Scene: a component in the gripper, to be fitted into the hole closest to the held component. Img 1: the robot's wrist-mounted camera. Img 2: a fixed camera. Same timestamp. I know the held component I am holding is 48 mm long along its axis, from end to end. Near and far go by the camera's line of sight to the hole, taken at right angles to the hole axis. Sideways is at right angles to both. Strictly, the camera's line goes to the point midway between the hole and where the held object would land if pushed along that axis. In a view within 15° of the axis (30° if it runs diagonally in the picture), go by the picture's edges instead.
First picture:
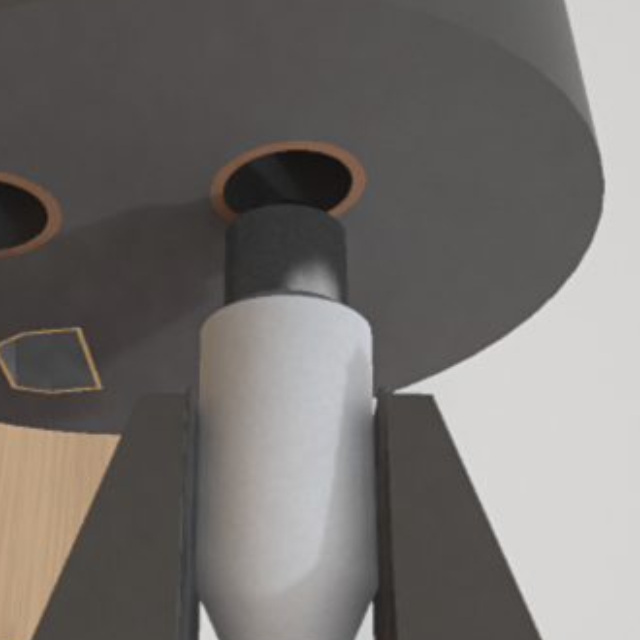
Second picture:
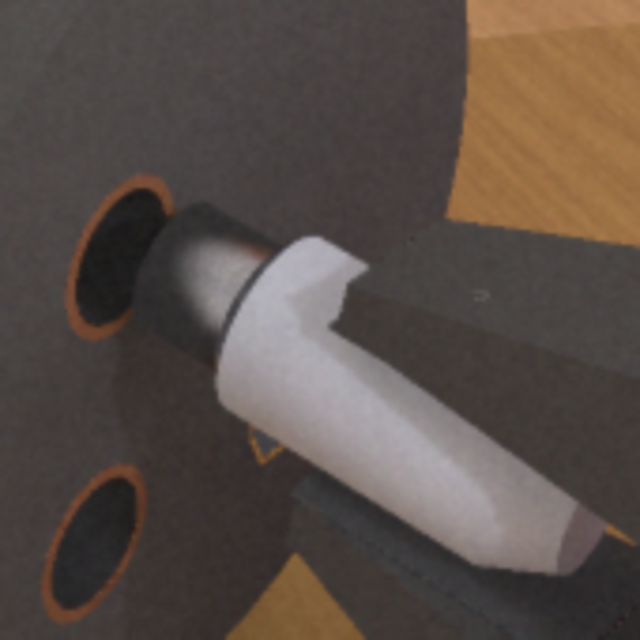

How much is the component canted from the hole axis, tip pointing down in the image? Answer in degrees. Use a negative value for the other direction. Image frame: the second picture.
-5
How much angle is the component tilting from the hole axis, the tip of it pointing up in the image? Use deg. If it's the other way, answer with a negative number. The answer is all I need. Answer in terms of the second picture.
5
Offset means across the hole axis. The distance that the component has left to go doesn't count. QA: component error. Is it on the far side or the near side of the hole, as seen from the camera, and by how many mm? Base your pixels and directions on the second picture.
Far side, 3.3 mm
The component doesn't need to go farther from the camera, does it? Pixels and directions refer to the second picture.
No, it doesn't.
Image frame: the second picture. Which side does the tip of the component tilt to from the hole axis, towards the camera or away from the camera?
towards
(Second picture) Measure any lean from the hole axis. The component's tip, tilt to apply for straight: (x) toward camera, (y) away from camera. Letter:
y
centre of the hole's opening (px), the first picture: [287, 188]
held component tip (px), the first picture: [285, 222]
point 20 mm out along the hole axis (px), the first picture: [308, 355]
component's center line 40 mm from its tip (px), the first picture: [286, 574]
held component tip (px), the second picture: [159, 254]
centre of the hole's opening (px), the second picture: [120, 257]
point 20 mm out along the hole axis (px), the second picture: [292, 339]
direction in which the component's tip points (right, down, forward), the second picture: [-0.76, -0.36, 0.54]
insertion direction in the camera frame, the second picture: [-0.78, -0.26, 0.57]
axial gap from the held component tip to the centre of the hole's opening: 1.9 mm
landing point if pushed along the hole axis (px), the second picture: [143, 247]
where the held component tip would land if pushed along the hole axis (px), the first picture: [283, 207]
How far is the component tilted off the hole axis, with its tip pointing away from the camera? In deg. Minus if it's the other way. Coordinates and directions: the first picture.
1
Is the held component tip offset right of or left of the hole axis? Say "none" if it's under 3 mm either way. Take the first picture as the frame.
none
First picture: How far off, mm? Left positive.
0.7 mm
